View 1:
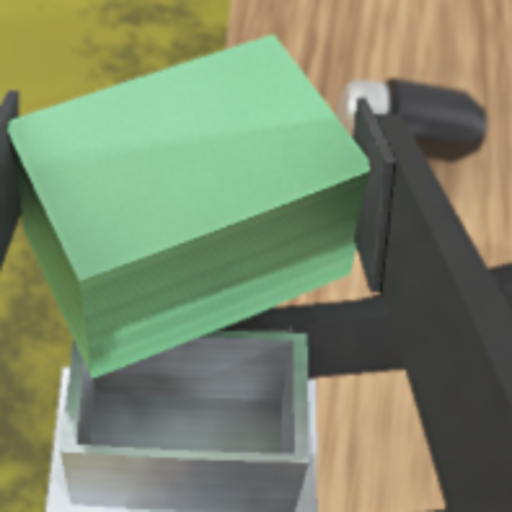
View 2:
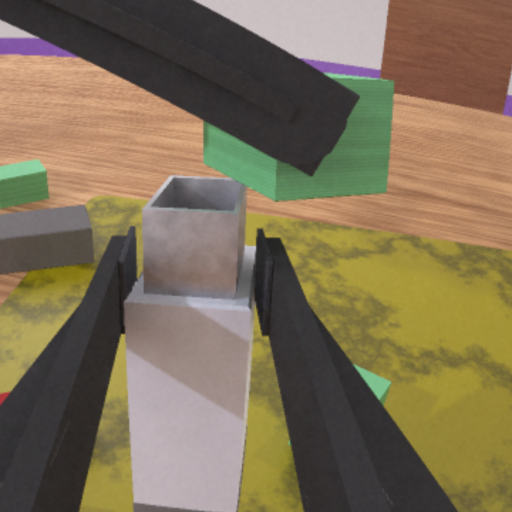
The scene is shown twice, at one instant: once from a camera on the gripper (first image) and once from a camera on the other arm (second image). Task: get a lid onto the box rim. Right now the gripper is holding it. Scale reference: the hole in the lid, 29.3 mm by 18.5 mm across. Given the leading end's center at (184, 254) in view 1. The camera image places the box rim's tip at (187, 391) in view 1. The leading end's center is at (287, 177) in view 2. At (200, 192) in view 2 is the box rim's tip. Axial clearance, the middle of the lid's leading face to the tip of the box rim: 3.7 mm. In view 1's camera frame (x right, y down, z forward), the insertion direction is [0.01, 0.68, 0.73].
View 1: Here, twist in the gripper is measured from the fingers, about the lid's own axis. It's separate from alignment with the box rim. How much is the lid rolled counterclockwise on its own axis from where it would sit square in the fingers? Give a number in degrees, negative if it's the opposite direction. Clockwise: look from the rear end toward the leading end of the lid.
+26.2
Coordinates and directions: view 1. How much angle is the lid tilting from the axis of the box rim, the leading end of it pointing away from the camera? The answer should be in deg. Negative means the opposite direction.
+0.6
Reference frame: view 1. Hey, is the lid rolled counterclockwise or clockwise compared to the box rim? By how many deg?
Counterclockwise, 27.5 deg
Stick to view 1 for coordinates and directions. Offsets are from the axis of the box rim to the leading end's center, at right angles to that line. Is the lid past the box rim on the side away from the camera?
Yes
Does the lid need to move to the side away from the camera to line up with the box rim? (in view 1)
No
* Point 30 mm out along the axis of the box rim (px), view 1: (193, 238)
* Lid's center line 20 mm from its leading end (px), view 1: (186, 147)
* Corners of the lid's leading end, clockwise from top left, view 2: (203, 164), (296, 159), (386, 193), (274, 202)
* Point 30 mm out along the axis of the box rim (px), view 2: (202, 38)
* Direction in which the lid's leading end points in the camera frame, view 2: [0.00, 0.94, 0.34]
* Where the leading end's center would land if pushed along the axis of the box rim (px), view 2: (286, 195)
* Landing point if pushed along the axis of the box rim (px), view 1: (184, 271)
